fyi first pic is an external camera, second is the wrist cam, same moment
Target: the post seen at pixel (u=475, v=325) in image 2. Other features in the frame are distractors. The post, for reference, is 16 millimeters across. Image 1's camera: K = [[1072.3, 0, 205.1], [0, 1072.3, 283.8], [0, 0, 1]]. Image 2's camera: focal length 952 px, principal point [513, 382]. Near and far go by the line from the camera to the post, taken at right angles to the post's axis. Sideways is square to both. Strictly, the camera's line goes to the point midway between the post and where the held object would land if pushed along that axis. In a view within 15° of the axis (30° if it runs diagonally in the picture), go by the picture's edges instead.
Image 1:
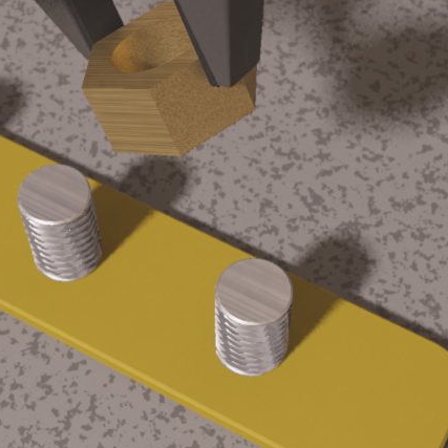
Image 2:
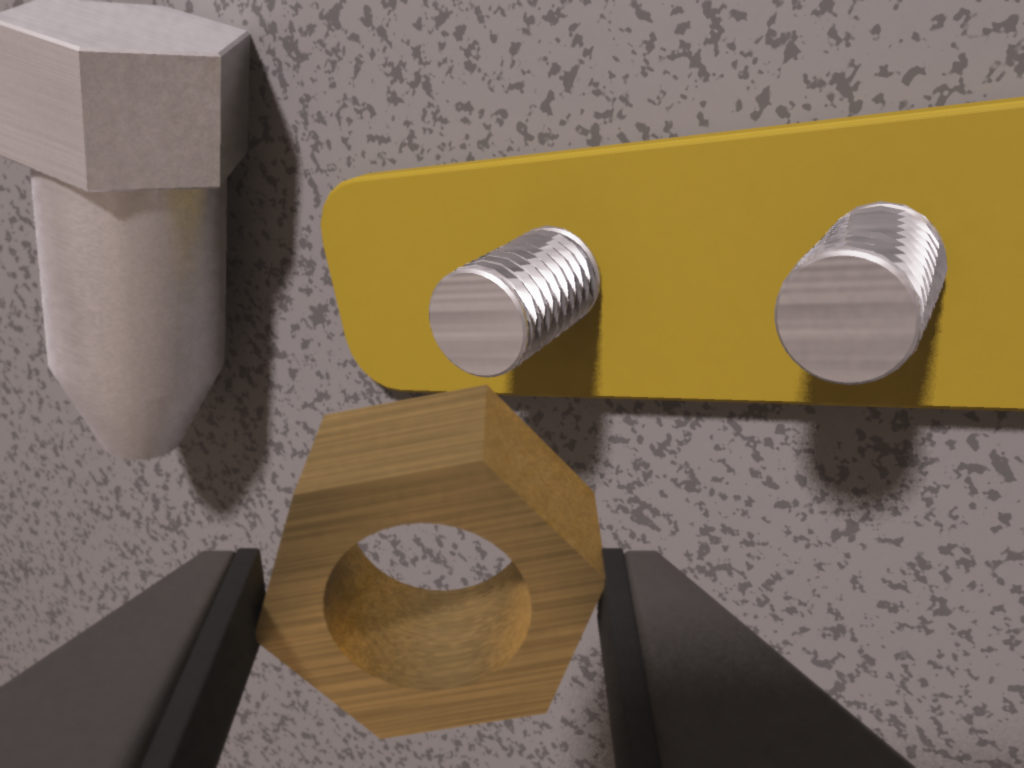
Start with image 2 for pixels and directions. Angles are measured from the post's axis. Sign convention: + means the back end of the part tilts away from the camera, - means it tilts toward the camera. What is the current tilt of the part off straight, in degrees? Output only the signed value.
-21
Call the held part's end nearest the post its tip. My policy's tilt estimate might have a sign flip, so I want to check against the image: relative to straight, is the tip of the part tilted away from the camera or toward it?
The tip is tilted away from the camera.
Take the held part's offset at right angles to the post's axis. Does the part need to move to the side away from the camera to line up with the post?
Yes
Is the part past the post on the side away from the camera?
No
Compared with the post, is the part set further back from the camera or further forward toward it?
Further forward
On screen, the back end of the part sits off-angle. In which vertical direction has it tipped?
Down
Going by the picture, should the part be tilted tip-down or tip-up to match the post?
tip-down
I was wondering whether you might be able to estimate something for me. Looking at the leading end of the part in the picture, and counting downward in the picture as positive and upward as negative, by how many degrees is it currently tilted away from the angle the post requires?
-19°
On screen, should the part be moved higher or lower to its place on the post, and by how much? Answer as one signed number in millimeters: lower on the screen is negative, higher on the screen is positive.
+15 mm
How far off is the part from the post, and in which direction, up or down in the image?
15 mm down
